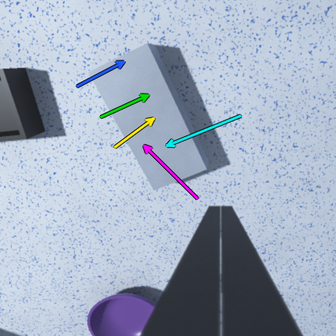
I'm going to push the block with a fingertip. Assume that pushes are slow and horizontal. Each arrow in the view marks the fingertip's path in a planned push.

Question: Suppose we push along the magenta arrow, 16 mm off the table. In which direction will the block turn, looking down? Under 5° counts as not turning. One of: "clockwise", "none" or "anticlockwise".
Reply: clockwise
